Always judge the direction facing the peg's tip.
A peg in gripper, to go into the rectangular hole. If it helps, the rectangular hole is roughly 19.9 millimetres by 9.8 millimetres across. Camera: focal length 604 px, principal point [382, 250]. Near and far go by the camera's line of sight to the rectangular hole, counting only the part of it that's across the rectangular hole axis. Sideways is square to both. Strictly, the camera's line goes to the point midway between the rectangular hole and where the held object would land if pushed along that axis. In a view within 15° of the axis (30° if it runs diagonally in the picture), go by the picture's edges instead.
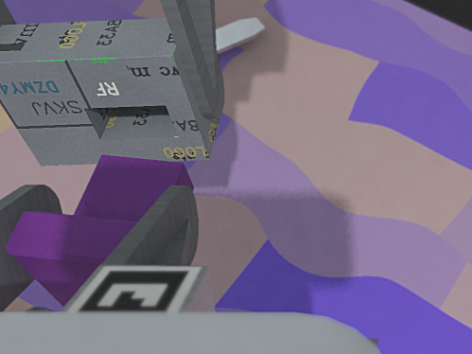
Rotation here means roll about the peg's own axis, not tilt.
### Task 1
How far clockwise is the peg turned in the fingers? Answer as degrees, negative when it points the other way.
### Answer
0

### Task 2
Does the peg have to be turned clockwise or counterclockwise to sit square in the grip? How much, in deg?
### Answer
0°
